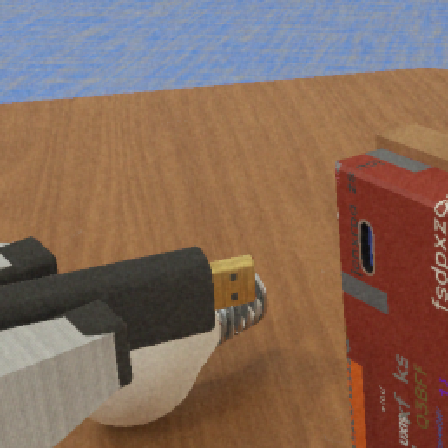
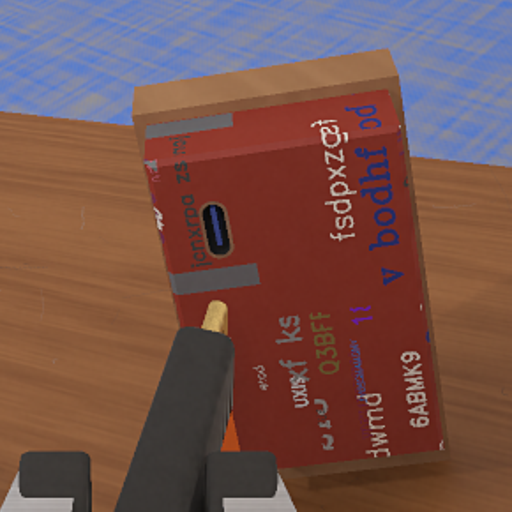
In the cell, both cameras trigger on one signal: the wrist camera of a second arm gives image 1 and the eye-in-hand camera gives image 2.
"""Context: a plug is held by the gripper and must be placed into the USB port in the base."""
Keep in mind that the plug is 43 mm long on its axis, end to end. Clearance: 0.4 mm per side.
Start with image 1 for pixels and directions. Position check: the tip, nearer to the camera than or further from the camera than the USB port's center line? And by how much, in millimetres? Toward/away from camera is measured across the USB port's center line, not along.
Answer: nearer, 0.8 mm

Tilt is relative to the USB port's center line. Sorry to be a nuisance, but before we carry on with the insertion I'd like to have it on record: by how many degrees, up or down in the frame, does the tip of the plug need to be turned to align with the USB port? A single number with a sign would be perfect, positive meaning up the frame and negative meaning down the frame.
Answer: +7°

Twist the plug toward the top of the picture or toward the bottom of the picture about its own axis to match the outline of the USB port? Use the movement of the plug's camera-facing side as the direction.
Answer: up

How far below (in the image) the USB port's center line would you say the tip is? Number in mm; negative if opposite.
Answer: -1.5

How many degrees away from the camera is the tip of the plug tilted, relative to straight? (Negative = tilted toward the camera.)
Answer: -13°

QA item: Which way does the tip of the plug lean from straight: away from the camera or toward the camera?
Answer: The tip leans 13° toward the camera.
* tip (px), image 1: (253, 277)
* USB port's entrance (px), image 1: (367, 247)
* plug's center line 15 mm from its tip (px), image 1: (153, 300)
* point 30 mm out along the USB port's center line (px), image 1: (204, 305)
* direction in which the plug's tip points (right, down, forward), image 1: [0.87, -0.19, 0.46]
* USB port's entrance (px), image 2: (216, 229)
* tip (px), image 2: (218, 324)
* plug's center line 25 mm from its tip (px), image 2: (166, 494)
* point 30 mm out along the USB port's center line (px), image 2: (222, 385)
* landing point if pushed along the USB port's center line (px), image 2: (214, 220)
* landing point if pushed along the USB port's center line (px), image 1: (366, 238)
